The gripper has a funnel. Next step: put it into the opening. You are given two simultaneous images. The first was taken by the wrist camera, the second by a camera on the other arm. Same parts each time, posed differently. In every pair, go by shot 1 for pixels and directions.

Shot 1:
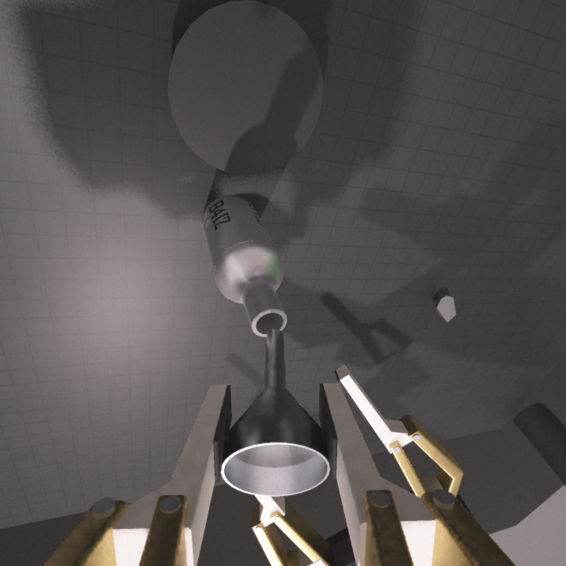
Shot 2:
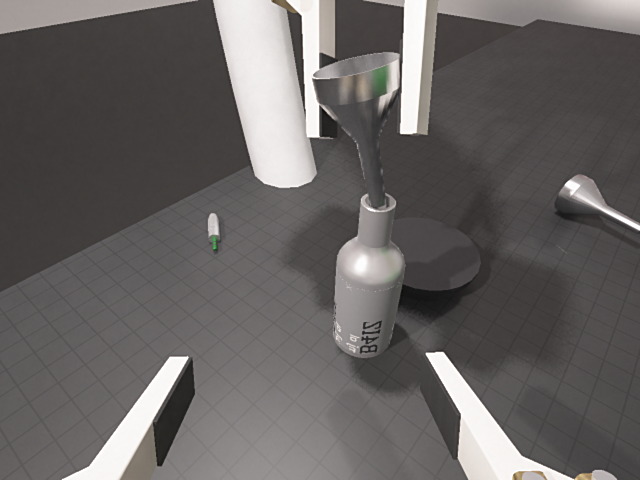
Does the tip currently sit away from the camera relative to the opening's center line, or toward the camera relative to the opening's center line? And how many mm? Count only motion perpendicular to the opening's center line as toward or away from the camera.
away, 5.7 mm
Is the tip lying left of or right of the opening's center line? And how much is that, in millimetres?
right, 0.3 mm
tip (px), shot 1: [274, 335]
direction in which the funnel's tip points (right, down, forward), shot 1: [-0.03, -0.60, 0.80]

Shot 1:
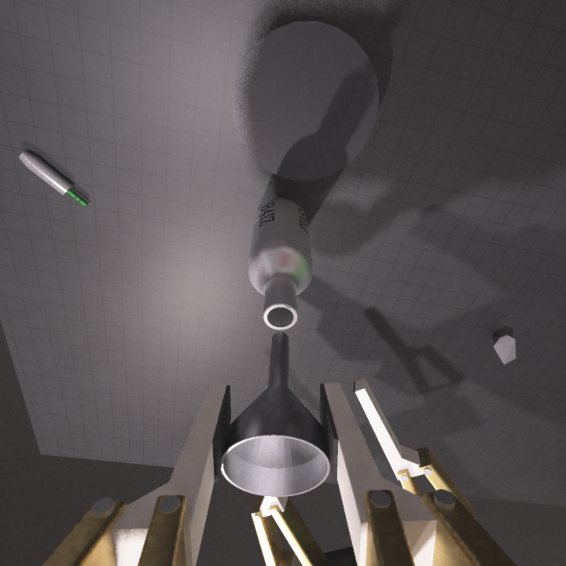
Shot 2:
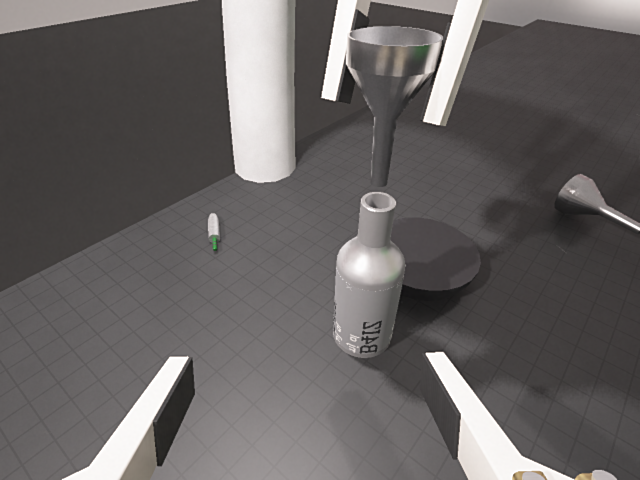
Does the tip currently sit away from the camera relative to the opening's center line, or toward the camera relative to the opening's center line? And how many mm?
away, 2.7 mm
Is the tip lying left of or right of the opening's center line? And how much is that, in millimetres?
left, 0.1 mm
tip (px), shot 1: [280, 338]
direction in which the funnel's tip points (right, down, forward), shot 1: [0.01, -0.55, 0.84]

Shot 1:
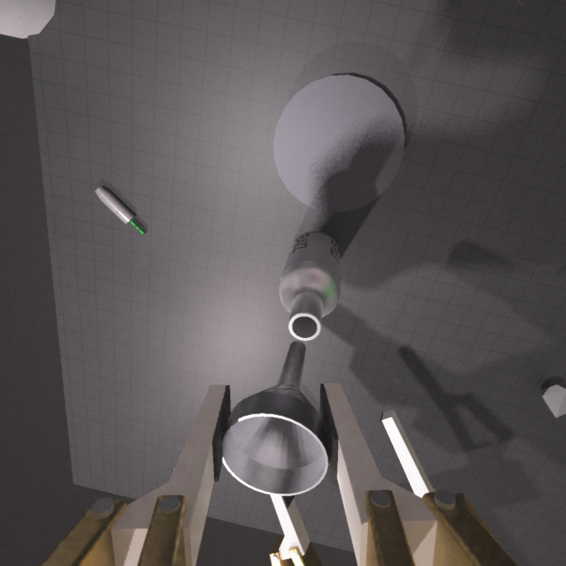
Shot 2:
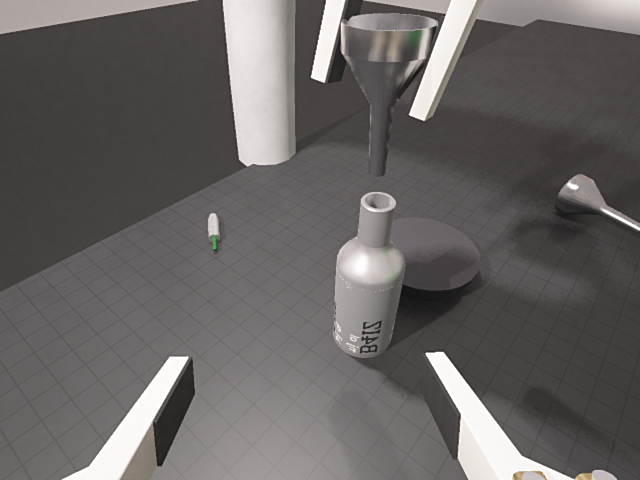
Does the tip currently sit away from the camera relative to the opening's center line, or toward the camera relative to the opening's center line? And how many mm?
away, 1.8 mm
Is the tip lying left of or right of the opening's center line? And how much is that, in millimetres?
left, 1.9 mm
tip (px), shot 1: [297, 347]
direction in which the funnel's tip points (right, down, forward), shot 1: [0.16, -0.40, 0.90]

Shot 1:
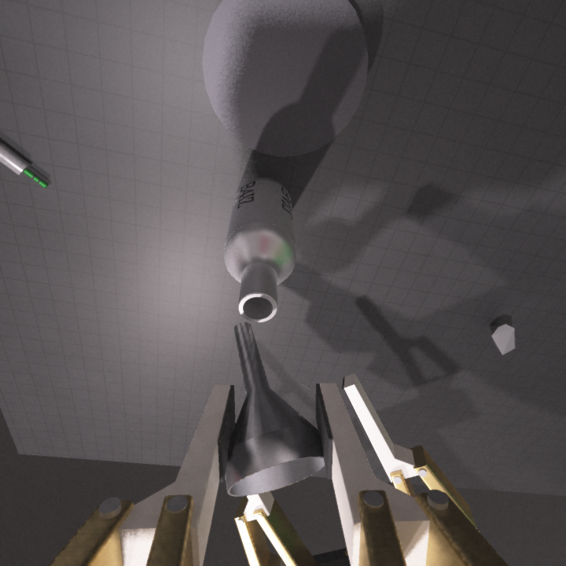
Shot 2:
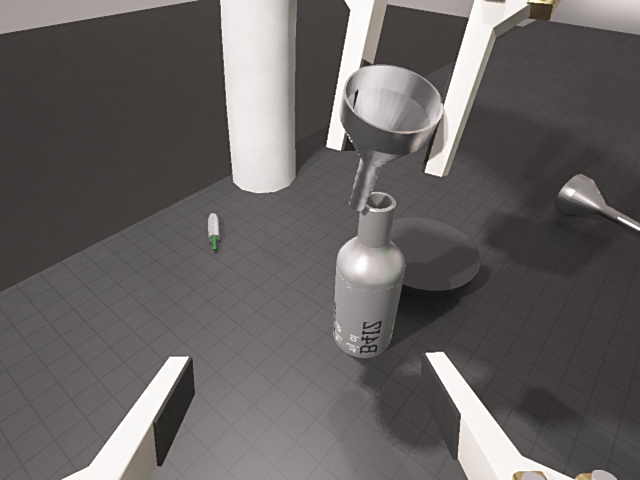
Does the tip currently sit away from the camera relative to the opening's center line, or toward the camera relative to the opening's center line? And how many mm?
away, 10.4 mm
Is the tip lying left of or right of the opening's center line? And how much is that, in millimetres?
left, 6.3 mm
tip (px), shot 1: [242, 327]
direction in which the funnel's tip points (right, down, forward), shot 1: [-0.27, -0.74, 0.62]

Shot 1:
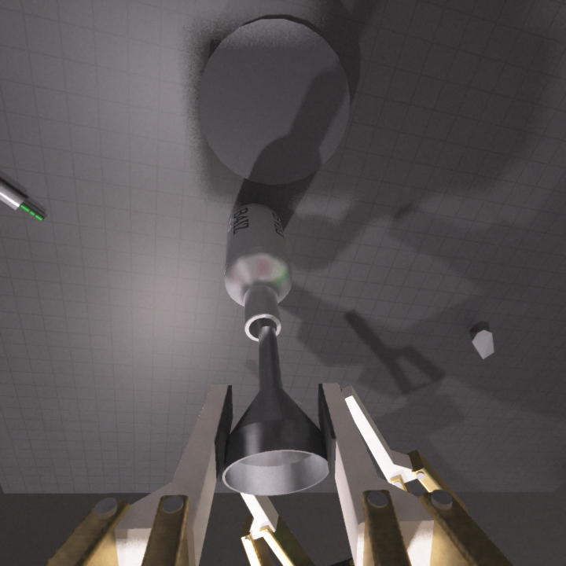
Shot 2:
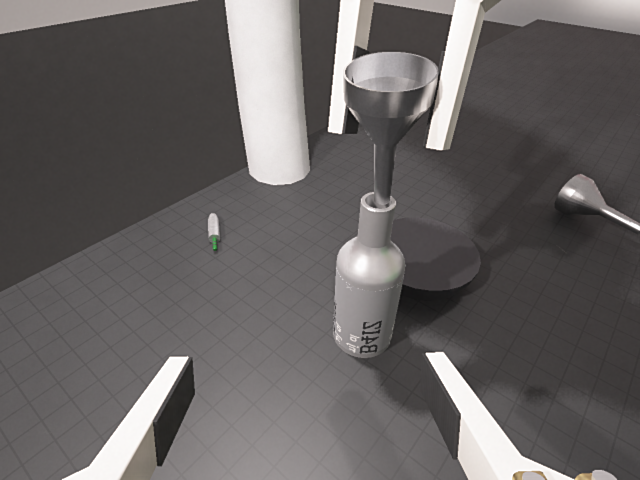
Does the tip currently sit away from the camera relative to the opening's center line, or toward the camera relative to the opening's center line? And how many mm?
away, 0.6 mm
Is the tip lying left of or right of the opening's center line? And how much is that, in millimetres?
right, 1.8 mm
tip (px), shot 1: [267, 331]
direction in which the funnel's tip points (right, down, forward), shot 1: [-0.09, -0.65, 0.75]
